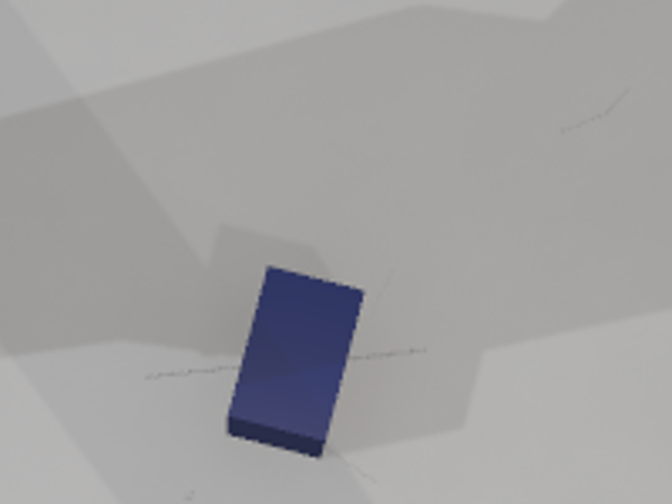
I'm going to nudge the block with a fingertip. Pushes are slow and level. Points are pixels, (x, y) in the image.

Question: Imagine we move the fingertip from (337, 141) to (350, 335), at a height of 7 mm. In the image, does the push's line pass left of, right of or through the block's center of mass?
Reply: Right of it

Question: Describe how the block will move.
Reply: It slides, and turns clockwise by about 15° (seen from above).
